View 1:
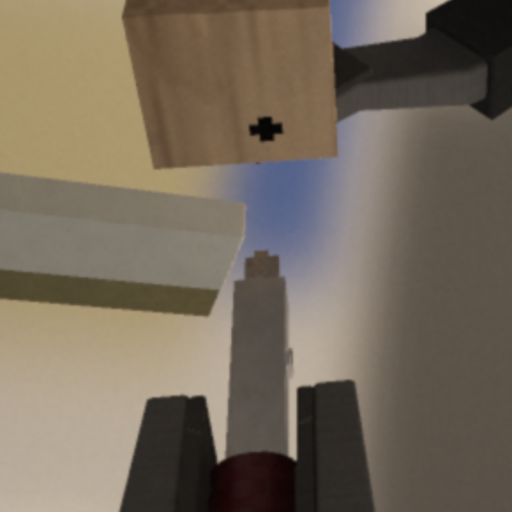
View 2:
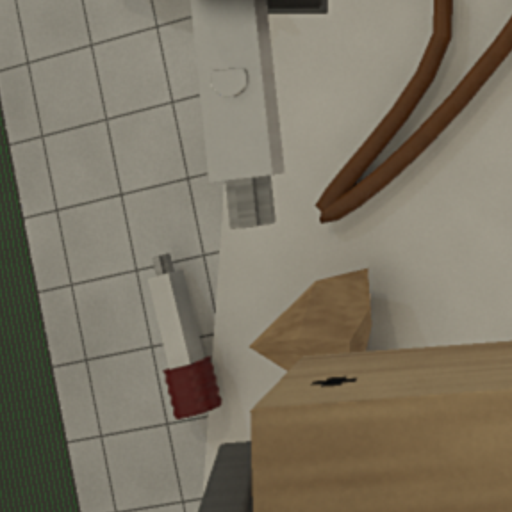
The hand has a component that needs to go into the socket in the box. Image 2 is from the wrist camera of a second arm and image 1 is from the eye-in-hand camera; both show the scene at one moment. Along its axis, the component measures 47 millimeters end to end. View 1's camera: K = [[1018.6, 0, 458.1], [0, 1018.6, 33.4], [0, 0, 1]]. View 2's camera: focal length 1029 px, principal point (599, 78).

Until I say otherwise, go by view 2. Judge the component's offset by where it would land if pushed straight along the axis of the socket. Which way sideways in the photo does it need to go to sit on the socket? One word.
right

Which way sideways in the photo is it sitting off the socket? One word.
left

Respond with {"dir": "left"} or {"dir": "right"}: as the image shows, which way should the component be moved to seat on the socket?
{"dir": "right"}

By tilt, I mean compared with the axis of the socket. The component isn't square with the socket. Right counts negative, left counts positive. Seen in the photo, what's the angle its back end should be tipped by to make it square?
-4°
